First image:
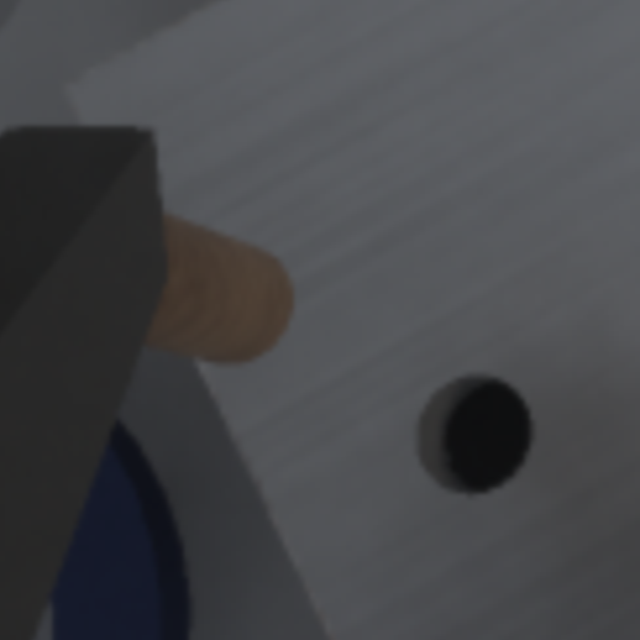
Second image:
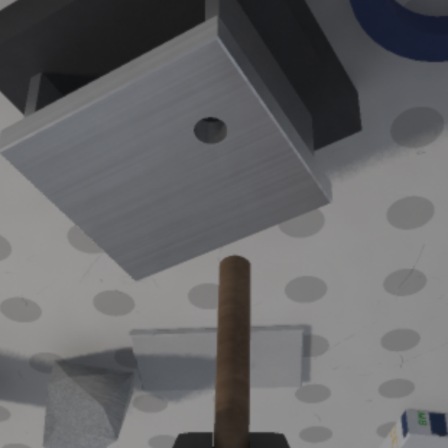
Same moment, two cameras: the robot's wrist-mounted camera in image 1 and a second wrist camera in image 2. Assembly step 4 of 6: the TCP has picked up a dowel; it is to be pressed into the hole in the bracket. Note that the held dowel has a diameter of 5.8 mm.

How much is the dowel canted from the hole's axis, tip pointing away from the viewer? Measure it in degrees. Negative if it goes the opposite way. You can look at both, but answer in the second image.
-1
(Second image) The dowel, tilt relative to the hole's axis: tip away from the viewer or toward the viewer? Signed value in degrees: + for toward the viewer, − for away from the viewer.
1
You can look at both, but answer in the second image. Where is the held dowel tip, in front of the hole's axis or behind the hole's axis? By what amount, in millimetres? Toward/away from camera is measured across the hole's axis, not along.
5.1 mm behind
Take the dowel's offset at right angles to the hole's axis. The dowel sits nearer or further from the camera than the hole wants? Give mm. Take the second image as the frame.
Further, 5.1 mm.
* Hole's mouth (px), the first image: (474, 434)
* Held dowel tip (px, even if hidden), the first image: (237, 305)
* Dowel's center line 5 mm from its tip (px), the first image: (205, 295)
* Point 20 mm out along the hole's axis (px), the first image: (376, 421)
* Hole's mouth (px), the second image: (210, 130)
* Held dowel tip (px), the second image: (235, 263)
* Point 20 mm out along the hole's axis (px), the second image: (209, 206)
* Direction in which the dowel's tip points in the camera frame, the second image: [0.02, -0.86, 0.51]
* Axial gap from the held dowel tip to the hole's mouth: 29.0 mm
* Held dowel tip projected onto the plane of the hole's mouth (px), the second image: (234, 151)
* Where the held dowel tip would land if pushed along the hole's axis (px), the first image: (398, 341)
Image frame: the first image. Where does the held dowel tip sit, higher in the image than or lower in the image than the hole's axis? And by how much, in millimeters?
5.1 mm higher
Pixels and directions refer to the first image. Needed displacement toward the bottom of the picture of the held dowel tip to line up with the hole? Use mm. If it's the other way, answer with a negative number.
5.1
